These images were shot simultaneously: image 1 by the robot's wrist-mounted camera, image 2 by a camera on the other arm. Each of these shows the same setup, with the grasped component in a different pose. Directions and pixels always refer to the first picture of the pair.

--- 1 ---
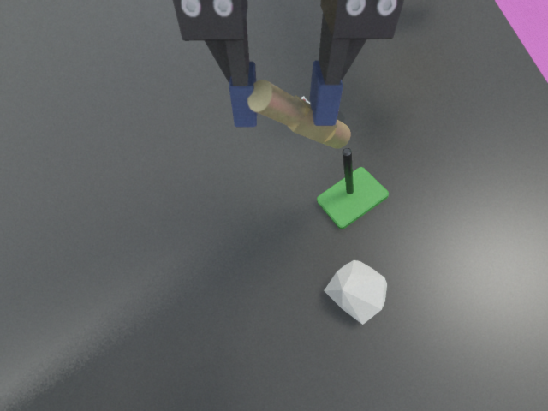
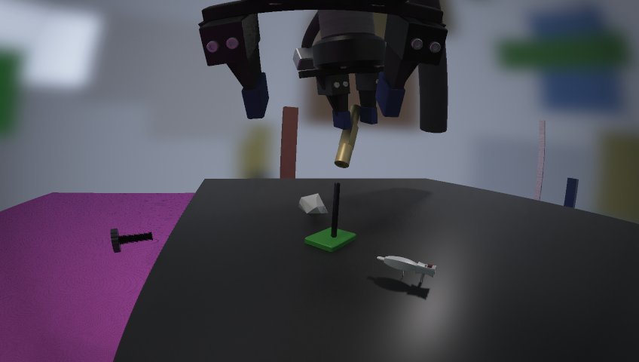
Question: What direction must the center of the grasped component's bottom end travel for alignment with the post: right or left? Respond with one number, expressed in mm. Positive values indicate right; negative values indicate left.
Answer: 3
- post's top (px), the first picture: (346, 150)
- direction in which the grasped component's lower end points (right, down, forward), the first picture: [0.58, 0.00, 0.81]
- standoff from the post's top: 15 mm

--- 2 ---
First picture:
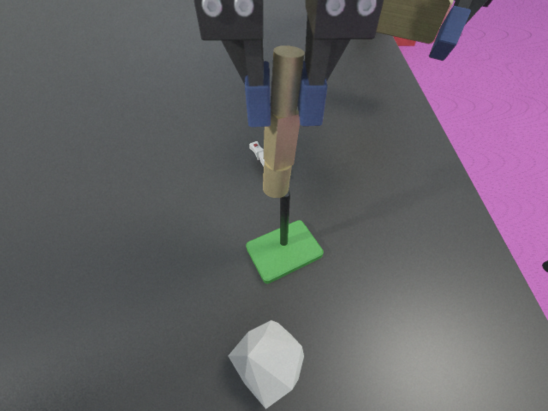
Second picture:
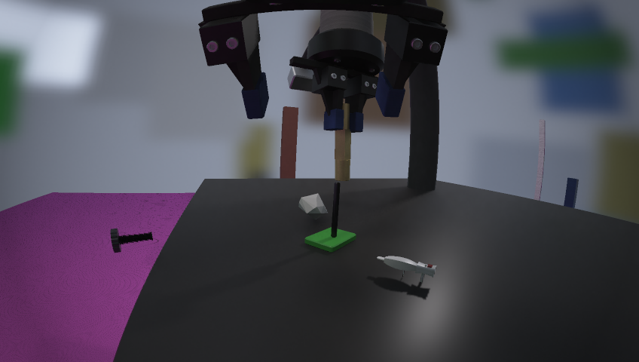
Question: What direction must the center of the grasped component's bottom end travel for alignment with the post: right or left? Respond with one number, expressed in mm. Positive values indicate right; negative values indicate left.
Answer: 5
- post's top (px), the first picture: (285, 191)
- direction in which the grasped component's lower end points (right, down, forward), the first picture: [-0.08, 0.67, 0.74]
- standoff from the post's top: 2 mm

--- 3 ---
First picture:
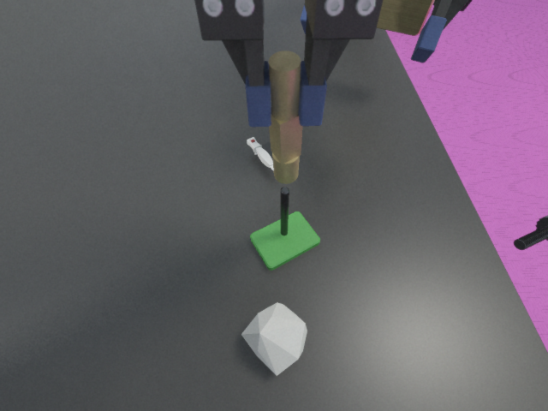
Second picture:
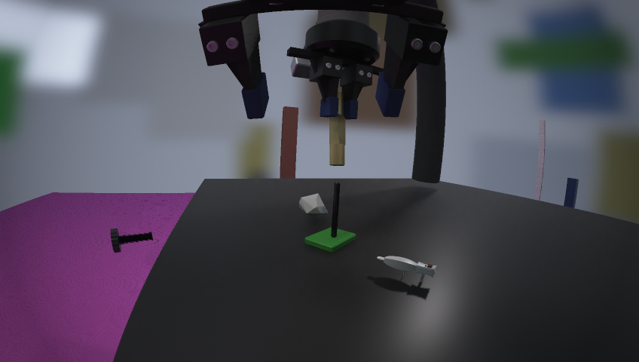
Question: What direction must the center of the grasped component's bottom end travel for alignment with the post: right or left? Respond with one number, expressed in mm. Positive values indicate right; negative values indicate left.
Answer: -1
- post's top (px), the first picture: (284, 189)
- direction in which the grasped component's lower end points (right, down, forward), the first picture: [0.03, 0.46, 0.89]
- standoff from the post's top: 14 mm
